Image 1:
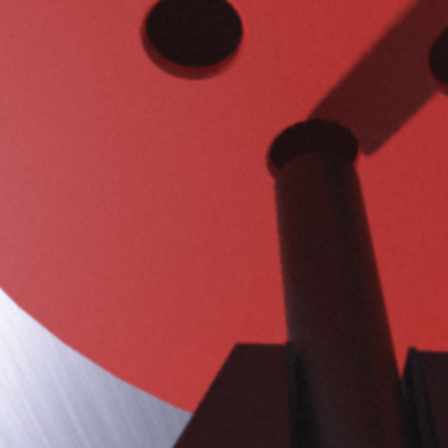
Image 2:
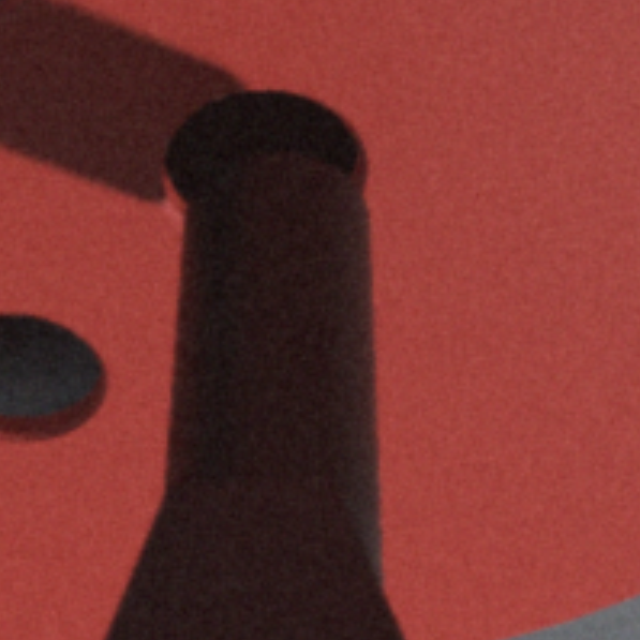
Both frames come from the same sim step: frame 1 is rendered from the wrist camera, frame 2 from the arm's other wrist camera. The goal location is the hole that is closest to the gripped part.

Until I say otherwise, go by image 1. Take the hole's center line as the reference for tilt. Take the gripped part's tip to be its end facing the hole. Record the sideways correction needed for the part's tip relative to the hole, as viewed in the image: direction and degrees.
Right, 2°

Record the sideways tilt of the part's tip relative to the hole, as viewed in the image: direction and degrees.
Left, 2°

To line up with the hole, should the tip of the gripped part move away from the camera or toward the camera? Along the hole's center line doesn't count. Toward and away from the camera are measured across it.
Toward

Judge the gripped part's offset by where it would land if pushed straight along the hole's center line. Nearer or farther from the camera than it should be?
farther

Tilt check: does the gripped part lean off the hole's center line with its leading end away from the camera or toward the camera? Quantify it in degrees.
Away, 2 degrees

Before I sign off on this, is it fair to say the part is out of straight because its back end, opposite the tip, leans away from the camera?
No
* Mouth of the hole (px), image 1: (314, 157)
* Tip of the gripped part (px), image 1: (316, 186)
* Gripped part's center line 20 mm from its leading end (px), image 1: (333, 302)
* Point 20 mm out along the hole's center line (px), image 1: (324, 271)
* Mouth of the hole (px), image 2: (261, 175)
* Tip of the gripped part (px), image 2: (276, 227)
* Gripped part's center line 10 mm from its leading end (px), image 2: (274, 350)
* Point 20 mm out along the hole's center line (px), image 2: (271, 430)
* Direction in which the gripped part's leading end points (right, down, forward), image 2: [0.07, -0.76, 0.64]
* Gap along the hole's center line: 4.7 mm
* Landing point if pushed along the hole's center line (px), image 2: (273, 173)
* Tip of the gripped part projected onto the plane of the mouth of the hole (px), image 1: (314, 162)
